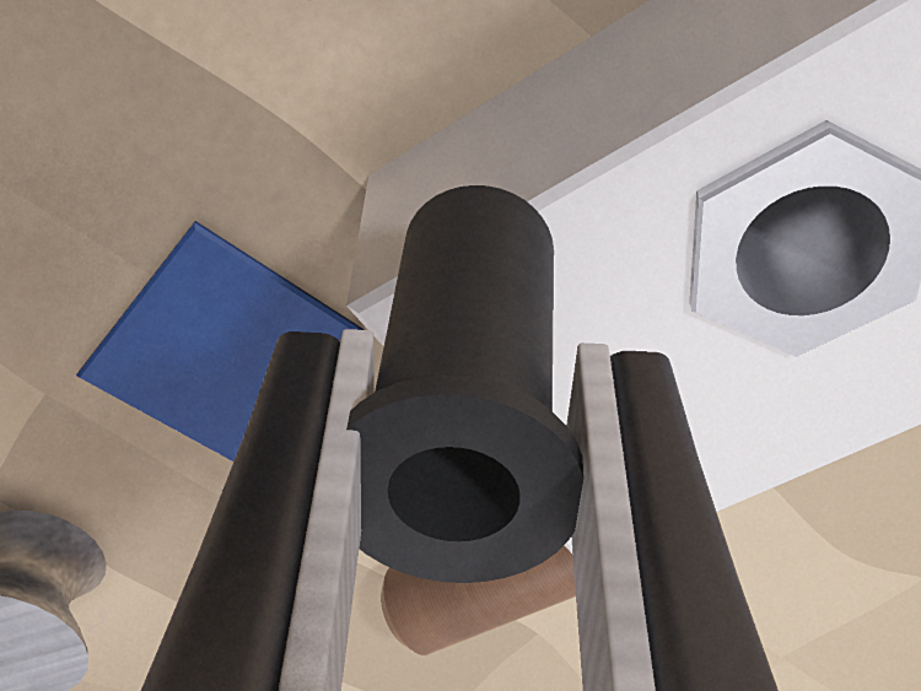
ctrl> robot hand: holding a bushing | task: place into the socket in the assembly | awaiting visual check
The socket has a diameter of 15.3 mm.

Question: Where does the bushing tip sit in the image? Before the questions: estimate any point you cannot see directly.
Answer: [479, 252]
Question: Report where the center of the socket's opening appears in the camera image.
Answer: [812, 253]
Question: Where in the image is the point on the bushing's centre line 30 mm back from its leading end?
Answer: [455, 484]
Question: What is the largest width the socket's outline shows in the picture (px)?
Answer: 159 px
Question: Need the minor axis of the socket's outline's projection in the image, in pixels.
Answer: 123 px
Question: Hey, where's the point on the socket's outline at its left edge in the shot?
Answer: [736, 269]
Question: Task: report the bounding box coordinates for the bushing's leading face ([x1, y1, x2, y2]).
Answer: [404, 185, 553, 312]
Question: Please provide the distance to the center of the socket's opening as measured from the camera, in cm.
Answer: 11.8 cm
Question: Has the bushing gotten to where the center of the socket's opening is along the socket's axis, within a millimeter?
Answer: No
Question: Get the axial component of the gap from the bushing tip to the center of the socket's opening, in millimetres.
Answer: 9.6 mm
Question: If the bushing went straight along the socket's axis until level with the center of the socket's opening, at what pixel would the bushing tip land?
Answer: [480, 198]
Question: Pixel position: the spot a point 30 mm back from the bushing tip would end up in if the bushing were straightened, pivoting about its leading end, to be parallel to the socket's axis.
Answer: [474, 484]
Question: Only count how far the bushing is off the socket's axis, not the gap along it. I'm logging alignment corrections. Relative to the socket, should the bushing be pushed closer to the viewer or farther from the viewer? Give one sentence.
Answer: It should be pushed farther from the viewer.
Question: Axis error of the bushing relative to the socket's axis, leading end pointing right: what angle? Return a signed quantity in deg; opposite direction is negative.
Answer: +2
